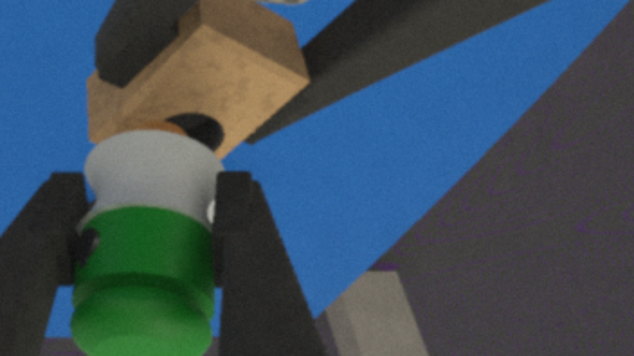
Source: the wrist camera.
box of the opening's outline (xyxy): [153, 115, 221, 160]
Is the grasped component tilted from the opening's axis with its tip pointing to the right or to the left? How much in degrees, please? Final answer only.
9 deg right
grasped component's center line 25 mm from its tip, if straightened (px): [169, 234]
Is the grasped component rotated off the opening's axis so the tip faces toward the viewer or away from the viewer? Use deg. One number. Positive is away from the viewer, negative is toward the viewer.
0
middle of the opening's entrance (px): [187, 138]
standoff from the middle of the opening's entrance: 5.7 mm
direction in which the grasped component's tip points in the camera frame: [0.00, -0.74, 0.68]
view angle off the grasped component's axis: 50 deg
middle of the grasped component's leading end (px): [158, 140]
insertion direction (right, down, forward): [-0.16, -0.72, 0.67]
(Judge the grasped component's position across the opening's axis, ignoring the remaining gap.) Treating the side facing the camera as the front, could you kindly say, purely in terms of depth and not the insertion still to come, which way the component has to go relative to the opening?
Toward the back
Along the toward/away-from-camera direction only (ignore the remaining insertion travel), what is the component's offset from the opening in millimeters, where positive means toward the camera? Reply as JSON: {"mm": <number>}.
{"mm": 7.2}
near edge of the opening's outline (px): [184, 115]
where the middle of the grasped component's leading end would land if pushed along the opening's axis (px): [155, 120]
